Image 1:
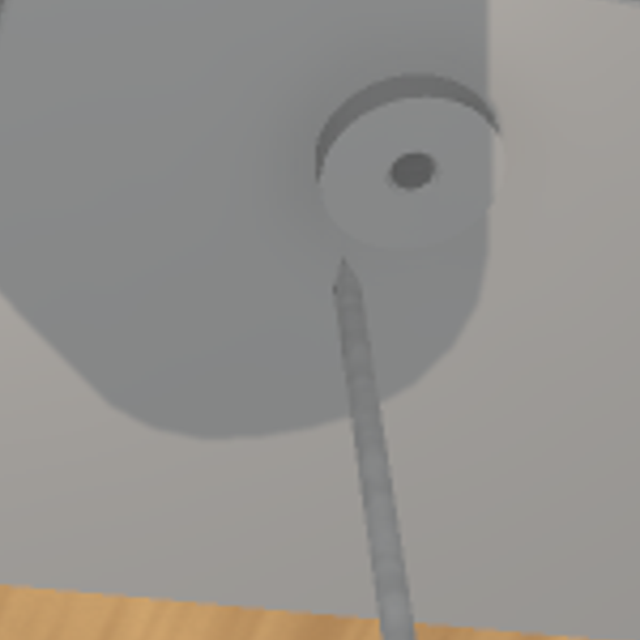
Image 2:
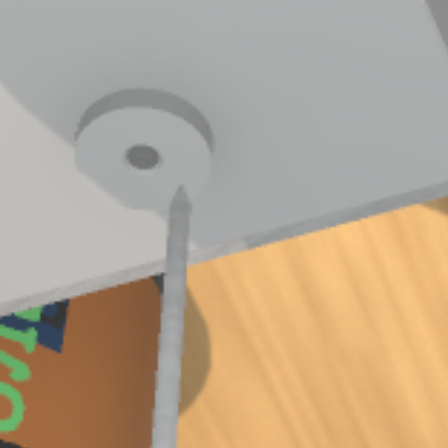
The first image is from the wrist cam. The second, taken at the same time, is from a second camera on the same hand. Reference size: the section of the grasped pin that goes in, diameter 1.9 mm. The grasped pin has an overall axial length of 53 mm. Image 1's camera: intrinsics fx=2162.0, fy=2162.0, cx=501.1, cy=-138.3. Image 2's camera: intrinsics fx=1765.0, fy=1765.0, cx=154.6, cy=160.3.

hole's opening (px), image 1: [413, 174]
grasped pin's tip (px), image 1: [343, 260]
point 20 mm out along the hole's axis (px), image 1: [467, 364]
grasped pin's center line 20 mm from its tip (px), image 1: [375, 478]
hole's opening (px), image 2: [142, 160]
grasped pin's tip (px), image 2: [181, 185]
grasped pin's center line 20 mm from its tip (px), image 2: [170, 342]
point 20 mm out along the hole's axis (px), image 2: [123, 312]
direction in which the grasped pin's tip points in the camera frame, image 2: [0.06, -0.64, 0.77]
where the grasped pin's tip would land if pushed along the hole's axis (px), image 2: [187, 126]
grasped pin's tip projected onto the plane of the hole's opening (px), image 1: [327, 187]
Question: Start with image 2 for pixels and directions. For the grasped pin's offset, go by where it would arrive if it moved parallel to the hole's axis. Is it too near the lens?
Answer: Yes
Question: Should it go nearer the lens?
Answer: No
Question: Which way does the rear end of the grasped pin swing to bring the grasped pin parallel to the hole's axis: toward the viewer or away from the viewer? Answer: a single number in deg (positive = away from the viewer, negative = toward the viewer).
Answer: 2
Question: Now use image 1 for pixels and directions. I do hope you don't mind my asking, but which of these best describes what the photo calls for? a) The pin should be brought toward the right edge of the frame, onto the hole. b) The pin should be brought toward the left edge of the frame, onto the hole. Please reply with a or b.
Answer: a
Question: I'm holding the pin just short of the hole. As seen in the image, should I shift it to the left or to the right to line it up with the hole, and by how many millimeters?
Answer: To the right, 6 mm
